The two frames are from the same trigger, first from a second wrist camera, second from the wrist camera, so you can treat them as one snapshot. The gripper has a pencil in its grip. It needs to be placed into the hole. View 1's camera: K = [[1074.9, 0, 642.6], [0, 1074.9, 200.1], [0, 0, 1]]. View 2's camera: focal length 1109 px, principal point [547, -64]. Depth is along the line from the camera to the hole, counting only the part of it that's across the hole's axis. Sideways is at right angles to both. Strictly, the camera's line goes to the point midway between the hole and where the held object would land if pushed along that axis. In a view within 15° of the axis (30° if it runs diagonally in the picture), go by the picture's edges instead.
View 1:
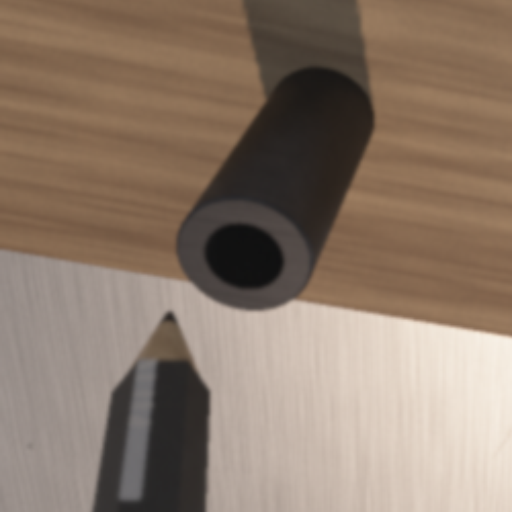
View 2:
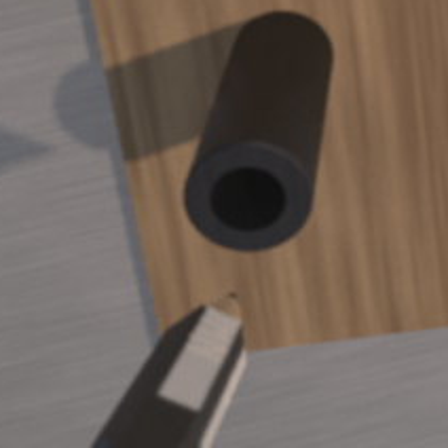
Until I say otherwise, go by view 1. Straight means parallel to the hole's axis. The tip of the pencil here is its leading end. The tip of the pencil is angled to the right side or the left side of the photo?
It is angled to the left side.

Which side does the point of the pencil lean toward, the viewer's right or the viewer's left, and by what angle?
The viewer's left, 14°
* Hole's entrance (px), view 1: [244, 256]
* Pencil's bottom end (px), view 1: [169, 314]
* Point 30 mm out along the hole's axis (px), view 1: [156, 416]
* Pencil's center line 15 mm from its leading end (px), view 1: [161, 401]
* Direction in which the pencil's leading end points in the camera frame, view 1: [-0.31, -0.48, 0.82]
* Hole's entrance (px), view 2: [248, 199]
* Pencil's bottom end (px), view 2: [232, 296]
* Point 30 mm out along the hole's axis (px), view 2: [208, 360]
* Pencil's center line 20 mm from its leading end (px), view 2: [190, 374]
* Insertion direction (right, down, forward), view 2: [-0.12, -0.32, 0.94]
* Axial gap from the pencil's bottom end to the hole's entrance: 1.42 cm
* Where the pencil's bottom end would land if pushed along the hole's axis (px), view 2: [249, 226]
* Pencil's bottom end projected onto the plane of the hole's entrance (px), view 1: [210, 247]

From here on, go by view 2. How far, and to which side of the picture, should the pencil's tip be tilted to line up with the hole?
6° to the left

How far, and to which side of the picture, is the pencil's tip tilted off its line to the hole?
6° to the right
